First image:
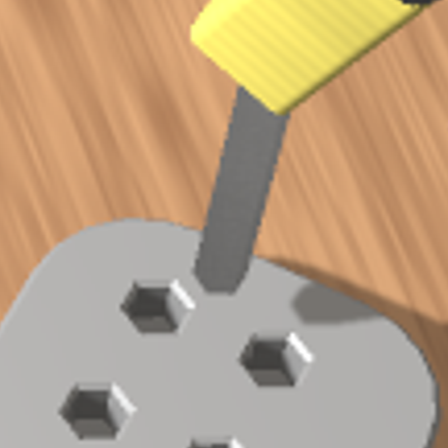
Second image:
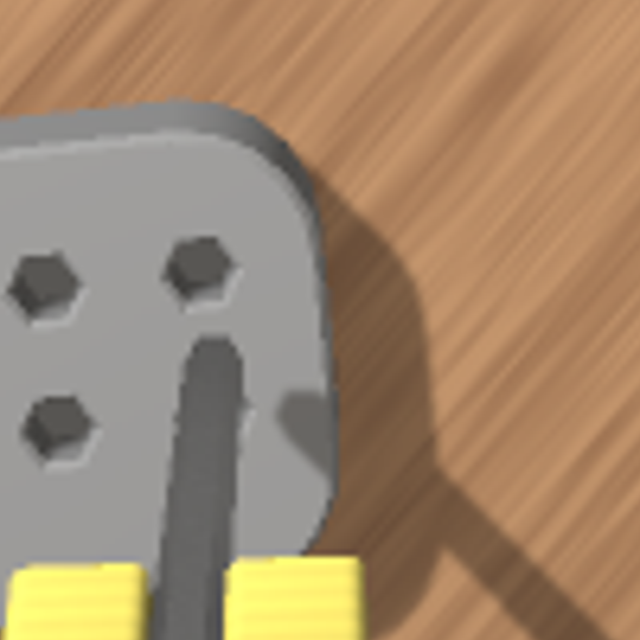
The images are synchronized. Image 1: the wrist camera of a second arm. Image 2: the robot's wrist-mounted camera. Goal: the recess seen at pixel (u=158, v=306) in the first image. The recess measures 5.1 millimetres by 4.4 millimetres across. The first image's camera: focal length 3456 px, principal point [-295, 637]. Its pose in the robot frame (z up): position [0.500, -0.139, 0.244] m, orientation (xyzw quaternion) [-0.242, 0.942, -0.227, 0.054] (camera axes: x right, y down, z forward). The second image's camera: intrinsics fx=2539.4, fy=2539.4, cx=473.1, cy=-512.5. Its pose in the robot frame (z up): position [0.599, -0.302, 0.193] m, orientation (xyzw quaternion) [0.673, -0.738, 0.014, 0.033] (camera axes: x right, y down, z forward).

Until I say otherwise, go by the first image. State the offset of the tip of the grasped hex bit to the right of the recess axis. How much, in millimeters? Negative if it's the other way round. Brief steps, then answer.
Tip at [219, 276], recess at [158, 306]
Gap along the axis ≈ 6.5 mm
Pushed straight in, it lands at [207, 320]
Its miss has a component of 51.5 px to the right
Scale that way ≈ 12.55 px/mm
Offset = 51.5 / 12.55 = 4.1 mm
=> 4.1
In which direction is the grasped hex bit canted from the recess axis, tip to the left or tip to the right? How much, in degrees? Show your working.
Tip at [219, 276]
20 mm back along its center line: [257, 128]
If it were straight, that would be at [257, 128]
The difference has a component of 0.0 px to the right
At about 13.76 px/mm, that's 0.0 / 13.76 = 0.0 mm
Its tail end leans asin(0.0 / 20) = 0° that way
=> 0 deg
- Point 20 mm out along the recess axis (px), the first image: [191, 164]
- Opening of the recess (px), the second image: [201, 274]
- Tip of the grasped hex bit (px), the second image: [214, 361]
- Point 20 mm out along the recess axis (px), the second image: [189, 377]
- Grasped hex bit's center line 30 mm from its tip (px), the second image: [196, 549]
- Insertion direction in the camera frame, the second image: [-0.07, -0.02, 1.00]
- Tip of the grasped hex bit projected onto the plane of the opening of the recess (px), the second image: [217, 328]
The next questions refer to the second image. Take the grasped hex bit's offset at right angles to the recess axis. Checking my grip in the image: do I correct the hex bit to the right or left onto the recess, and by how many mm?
Left, 1.5 mm
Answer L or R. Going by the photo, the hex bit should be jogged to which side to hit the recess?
L
